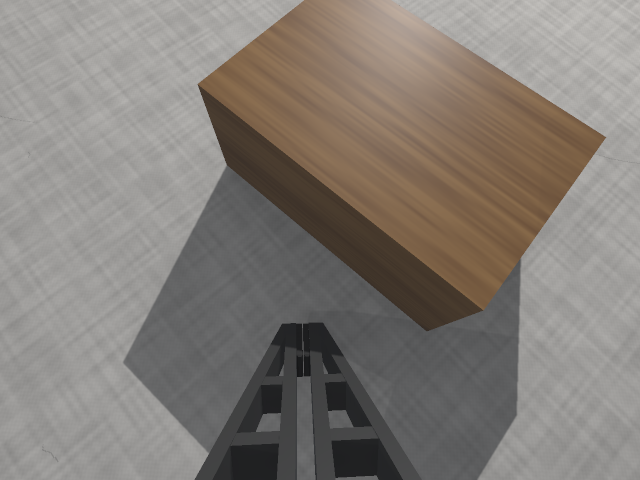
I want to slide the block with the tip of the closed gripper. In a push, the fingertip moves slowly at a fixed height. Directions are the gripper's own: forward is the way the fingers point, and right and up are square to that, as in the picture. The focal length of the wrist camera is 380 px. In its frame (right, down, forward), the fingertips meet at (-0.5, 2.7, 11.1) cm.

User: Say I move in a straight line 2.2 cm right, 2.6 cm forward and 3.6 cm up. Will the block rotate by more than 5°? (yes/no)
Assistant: no

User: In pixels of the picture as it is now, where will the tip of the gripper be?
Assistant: (364, 194)
